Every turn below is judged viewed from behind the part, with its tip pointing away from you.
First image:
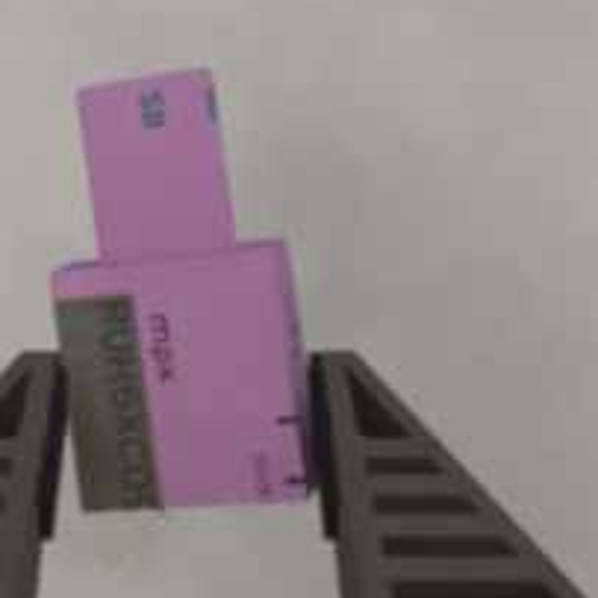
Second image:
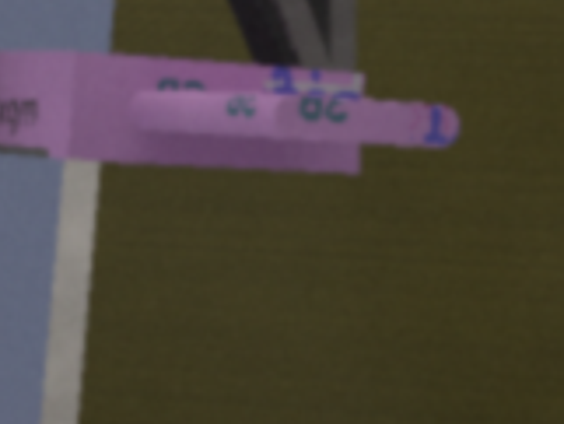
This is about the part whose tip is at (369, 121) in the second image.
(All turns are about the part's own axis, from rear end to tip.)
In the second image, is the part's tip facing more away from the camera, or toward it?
toward
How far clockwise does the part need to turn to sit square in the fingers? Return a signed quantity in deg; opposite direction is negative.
18
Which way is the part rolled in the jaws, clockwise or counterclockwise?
counterclockwise
